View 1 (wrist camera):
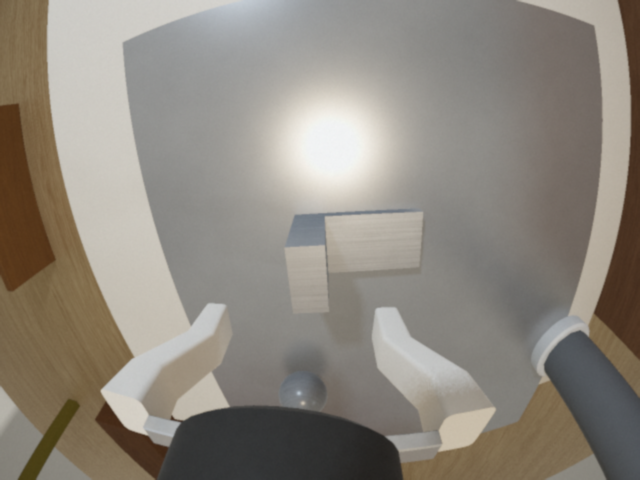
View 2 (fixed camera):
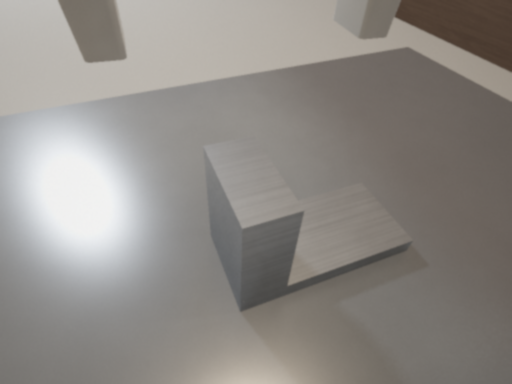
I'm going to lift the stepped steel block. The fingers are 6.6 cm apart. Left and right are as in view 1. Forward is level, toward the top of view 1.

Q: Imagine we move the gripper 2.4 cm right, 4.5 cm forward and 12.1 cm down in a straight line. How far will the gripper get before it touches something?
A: About 12.0 cm
